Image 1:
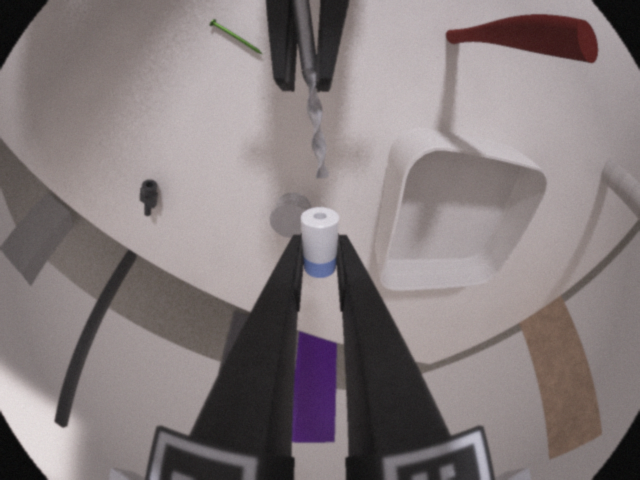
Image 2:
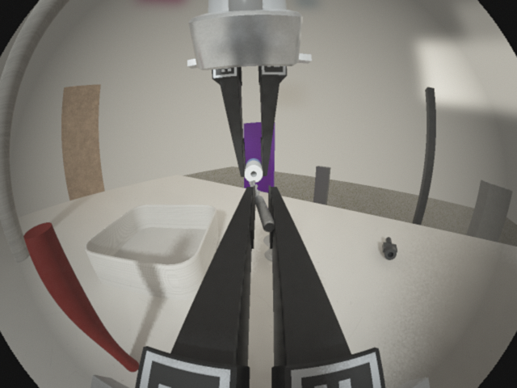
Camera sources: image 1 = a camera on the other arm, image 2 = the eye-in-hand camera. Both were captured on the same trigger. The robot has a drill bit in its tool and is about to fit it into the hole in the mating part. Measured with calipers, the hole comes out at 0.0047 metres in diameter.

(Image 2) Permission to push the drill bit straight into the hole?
Not yet. Tilt the drill bit's rear end 6° left and 4° to the far side, pivoting on its leading end. Shift the drill bit 1 mm right and 1 mm to the near side. Then slide it straight in.
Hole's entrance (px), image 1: [319, 216]
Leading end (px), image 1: [322, 176]
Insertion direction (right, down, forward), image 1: [0.00, 0.80, 0.60]
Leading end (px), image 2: [252, 182]
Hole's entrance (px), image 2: [253, 174]
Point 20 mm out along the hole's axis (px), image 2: [253, 183]
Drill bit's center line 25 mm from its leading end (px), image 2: [257, 194]
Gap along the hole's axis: 14 mm
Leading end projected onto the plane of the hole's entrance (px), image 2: [252, 175]
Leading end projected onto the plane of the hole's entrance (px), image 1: [322, 214]
